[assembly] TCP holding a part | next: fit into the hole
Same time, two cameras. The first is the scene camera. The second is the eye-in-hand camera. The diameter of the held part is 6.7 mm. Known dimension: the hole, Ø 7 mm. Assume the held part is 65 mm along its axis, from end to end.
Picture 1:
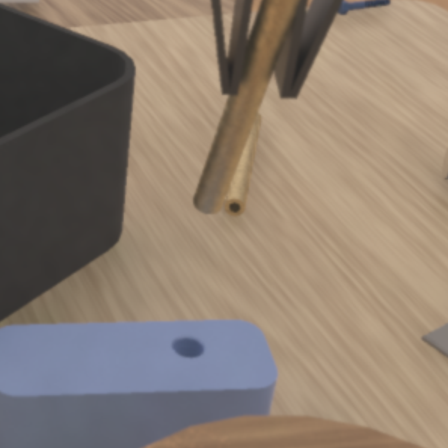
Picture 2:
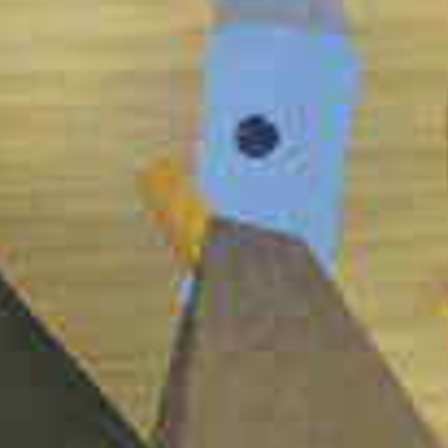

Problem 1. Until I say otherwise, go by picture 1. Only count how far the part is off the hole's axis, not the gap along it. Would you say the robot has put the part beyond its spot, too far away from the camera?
Yes
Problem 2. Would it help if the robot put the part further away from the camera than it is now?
No
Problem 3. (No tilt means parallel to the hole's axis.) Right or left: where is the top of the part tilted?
right
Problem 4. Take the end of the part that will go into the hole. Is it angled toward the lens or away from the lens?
Away from the lens
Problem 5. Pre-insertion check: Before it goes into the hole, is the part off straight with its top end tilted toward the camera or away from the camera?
Its top end is tilted 15° toward the camera.
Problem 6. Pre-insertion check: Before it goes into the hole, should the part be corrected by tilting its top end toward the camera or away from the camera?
Its top end should be tilted 15° away from the camera.
